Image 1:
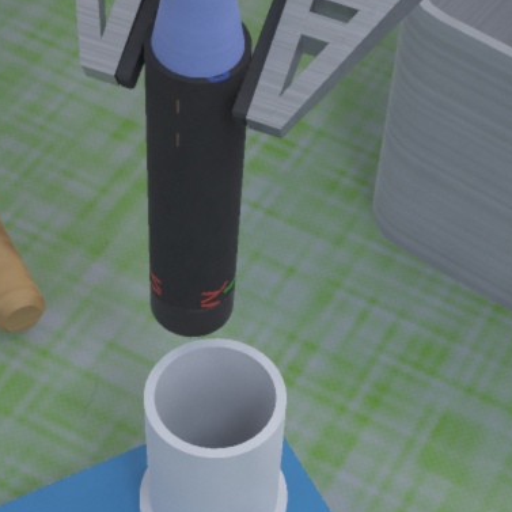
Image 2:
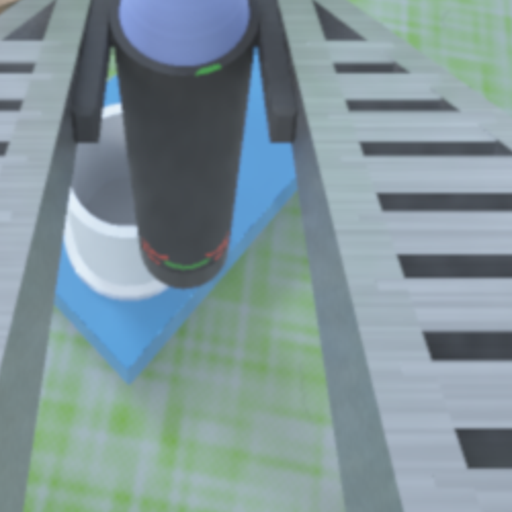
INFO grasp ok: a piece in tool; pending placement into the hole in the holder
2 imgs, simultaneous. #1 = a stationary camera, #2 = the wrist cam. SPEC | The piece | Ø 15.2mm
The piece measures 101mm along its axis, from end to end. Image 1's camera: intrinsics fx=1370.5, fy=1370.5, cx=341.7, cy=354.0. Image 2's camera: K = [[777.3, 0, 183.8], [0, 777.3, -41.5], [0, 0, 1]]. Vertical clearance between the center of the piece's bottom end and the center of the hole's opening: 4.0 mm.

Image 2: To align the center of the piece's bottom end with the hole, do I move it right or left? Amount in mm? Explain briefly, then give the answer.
Bottom at [184, 244], hole at [128, 166]
Gap along the axis ≈ 4.0 mm
Pushed straight in, it lands at [183, 250]
Its miss has a component of 58.2 px right
Scale that way ≈ 5.59 px/mm
Offset = 58.2 / 5.59 = 10.4 mm
Answer: 10.4 mm left

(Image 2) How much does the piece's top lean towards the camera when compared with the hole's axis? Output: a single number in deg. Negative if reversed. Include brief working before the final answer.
If it were straight, the piece would be seen about 15° from end-on
It's seen about 19° from end-on
Its top leans 19 - 15 = 4° away from the camera, so its bottom points towards the camera
Answer: -4

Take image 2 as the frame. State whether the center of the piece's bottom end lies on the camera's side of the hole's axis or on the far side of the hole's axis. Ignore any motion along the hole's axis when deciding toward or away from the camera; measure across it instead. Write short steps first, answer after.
Image 2: bottom at [184, 244], hole at [128, 166]
Image 1: bottom at [192, 304], hole at [215, 396]
Let g be the gap along the axis, d the offset away from image 2's camera, and s the offset to the right in image 2
s ≈ 10.4 mm
In image 2 it looks -13.3 mm out along the axis: 0.35 g + 0.93 d - 0.09 s = -13.3
In image 1 it looks 16.7 mm out along the axis: 0.55 g - 0.78 d + 0.29 s = 16.7
Solving: g = 3.9 mm, d = -14.8 mm
Answer: Camera's side

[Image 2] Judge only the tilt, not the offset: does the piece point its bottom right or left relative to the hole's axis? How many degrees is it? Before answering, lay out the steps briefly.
Bottom at [184, 244]
50 mm back along its center line: [184, 99]
If it were straight, that would be at [202, 124]
The difference has a component of 18.6 px left
At about 8.44 px/mm, that's 18.6 / 8.44 = 2.2 mm
Its top leans asin(2.2 / 50) = 3° that way, so its bottom points right
Answer: 3 deg right
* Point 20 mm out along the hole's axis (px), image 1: [216, 330]
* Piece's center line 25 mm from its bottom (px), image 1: [193, 224]
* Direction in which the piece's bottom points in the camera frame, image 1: [-0.11, 0.51, 0.86]
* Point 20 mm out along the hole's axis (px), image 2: [126, 122]
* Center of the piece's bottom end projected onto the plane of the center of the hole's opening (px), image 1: [192, 317]
